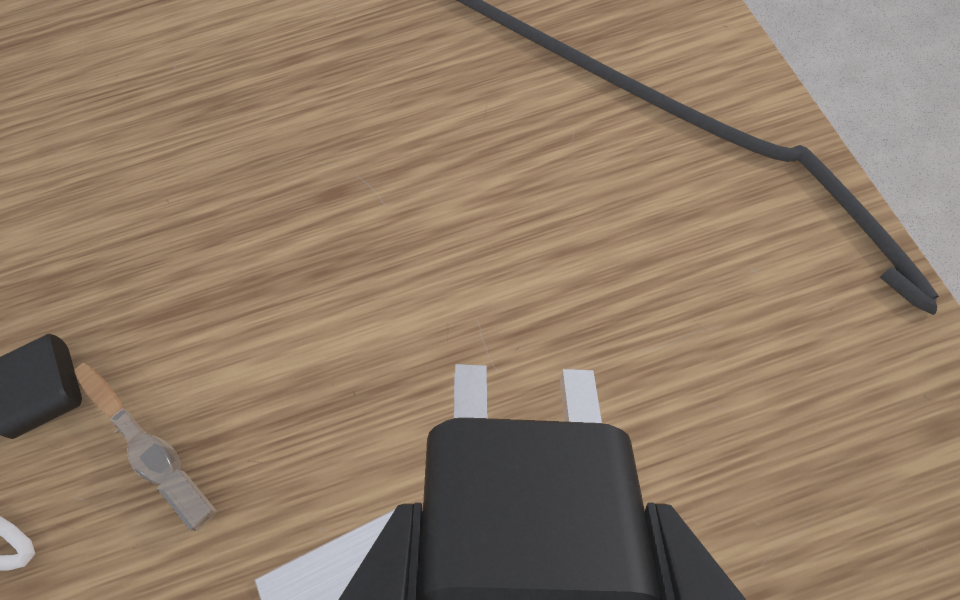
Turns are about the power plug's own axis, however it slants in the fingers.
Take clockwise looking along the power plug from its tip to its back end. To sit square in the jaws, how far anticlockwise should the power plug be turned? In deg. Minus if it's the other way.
-4.2

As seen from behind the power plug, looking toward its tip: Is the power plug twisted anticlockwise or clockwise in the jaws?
clockwise
